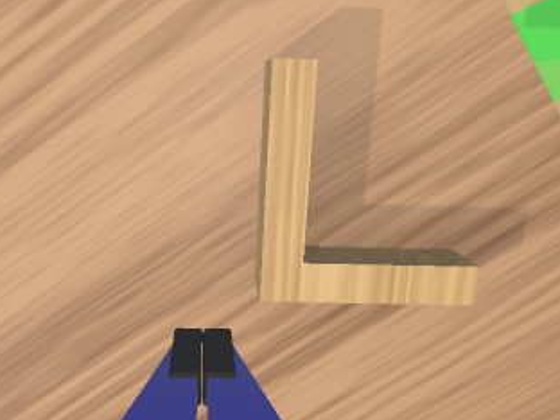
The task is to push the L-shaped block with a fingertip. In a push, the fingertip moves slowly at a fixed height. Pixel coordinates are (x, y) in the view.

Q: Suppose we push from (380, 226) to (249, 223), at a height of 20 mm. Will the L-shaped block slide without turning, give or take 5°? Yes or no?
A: Yes
